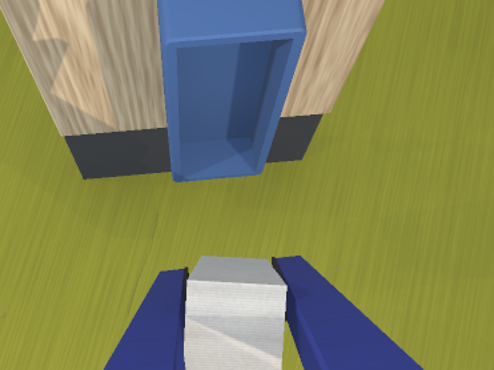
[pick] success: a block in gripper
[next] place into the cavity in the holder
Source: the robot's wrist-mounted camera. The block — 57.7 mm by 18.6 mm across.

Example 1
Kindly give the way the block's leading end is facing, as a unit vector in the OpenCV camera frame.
[0.05, -0.99, -0.11]

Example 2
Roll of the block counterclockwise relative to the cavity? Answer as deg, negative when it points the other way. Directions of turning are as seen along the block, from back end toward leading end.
5

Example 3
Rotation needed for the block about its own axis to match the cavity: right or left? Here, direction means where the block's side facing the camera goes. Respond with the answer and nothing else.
Right

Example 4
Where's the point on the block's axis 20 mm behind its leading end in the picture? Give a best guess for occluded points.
[230, 351]

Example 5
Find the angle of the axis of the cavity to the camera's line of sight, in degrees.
64 deg

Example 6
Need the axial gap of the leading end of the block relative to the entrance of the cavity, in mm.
27 mm

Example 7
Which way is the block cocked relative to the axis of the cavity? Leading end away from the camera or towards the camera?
Towards

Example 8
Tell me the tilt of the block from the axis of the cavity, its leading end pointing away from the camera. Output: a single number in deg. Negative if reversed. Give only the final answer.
-18

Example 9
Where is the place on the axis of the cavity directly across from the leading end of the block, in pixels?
[239, 246]

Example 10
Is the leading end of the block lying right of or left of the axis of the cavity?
Left

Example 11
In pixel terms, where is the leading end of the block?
[235, 267]

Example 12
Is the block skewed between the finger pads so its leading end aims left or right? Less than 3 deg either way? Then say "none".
Right

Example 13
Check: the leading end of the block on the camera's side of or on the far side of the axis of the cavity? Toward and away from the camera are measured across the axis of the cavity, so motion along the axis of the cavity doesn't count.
Far side

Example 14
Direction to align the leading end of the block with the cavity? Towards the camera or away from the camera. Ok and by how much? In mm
Towards, 20 mm

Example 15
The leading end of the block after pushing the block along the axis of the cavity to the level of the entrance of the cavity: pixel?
[222, 161]

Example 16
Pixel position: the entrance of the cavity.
[224, 124]

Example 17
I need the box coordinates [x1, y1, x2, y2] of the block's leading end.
[187, 255, 287, 285]

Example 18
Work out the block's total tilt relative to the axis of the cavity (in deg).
21 deg
